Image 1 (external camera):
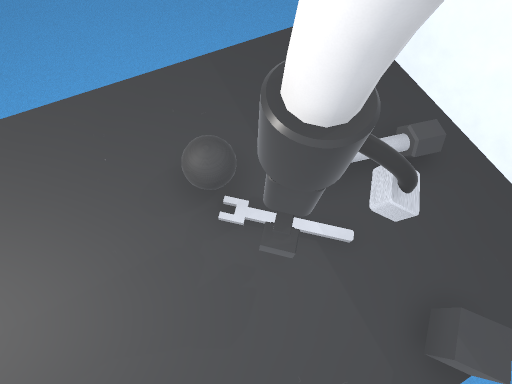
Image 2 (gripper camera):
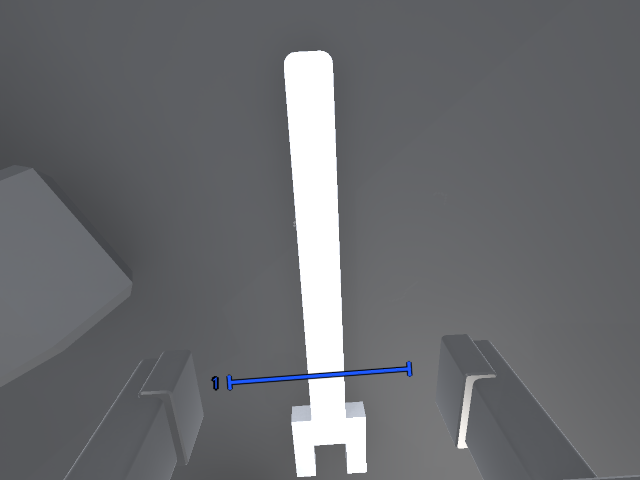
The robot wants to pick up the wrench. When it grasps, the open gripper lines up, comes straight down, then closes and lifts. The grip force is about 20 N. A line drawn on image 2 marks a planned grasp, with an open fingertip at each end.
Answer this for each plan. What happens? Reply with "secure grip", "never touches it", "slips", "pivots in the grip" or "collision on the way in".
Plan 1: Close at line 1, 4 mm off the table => secure grip
